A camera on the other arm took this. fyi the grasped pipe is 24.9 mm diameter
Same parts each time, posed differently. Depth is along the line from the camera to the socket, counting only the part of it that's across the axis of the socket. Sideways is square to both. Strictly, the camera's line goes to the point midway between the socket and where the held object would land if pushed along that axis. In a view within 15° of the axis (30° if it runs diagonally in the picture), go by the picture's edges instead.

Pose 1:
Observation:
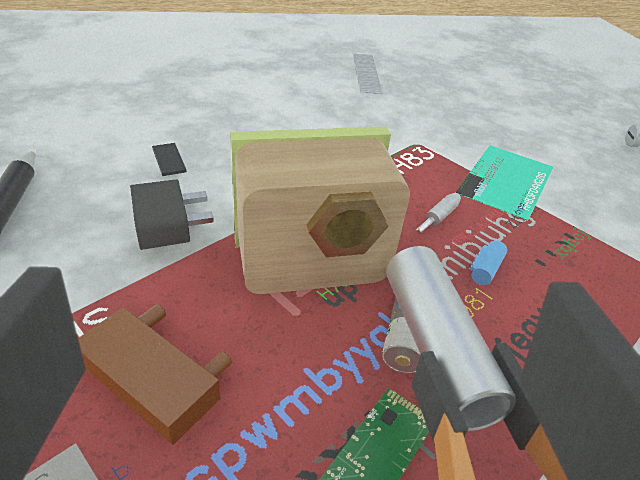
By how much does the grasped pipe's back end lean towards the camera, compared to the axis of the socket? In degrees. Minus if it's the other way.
3
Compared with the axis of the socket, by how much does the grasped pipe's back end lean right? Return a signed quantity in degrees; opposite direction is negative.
0
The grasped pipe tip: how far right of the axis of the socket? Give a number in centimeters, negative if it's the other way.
2.03
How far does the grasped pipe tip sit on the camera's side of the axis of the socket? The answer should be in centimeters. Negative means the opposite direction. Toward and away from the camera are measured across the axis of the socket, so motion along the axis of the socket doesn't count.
-0.90
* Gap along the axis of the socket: 3.05 cm

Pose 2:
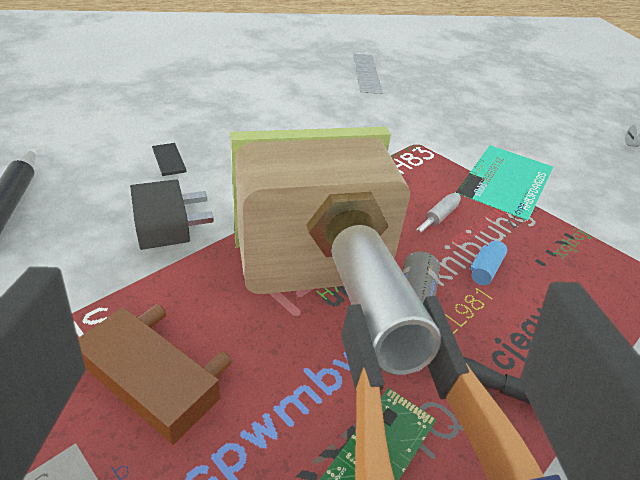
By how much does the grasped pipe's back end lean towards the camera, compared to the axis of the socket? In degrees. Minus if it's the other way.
16
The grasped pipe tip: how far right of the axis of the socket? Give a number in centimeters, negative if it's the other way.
0.00
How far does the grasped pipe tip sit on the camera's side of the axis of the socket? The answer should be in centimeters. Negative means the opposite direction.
0.01
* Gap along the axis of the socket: 1.44 cm

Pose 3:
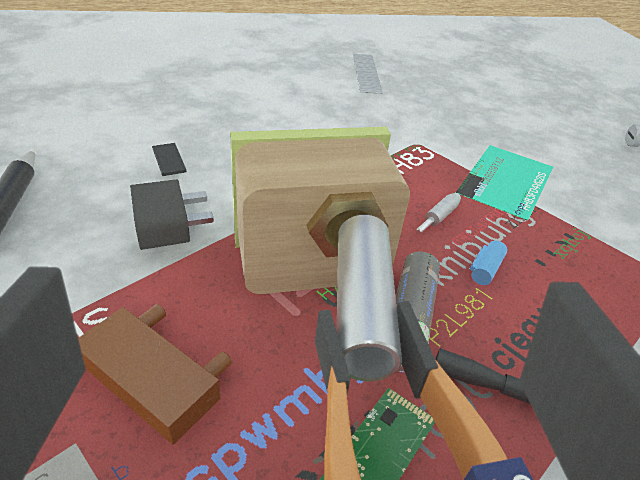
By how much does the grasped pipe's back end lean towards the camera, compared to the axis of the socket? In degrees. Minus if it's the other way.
7
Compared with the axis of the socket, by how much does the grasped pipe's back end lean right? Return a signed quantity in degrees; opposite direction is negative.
-13
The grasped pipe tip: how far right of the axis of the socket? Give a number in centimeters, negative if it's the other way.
0.55
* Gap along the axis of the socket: 0.64 cm

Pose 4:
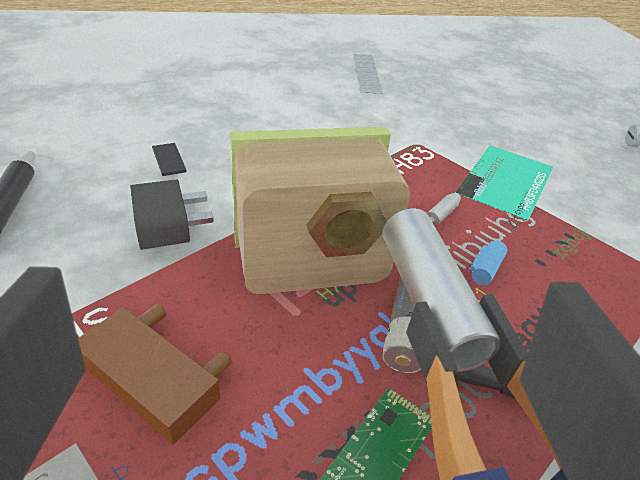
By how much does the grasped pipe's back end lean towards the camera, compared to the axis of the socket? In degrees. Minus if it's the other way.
0
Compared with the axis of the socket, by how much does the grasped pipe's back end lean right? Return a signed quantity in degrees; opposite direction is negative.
0
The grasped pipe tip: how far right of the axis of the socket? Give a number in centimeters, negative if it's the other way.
2.60
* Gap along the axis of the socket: 0.58 cm

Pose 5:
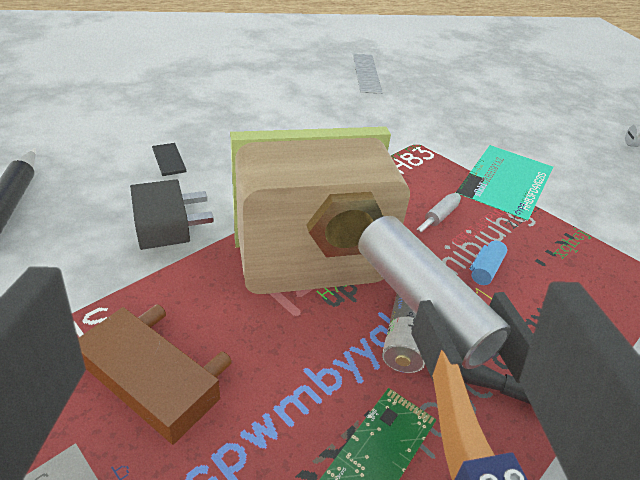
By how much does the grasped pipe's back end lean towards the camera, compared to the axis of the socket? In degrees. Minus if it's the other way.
-7
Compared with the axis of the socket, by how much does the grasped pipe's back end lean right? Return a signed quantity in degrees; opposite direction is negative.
16
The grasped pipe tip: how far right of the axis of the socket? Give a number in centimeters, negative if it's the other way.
1.24
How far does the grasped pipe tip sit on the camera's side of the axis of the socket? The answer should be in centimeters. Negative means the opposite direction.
-0.59
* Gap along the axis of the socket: 0.66 cm
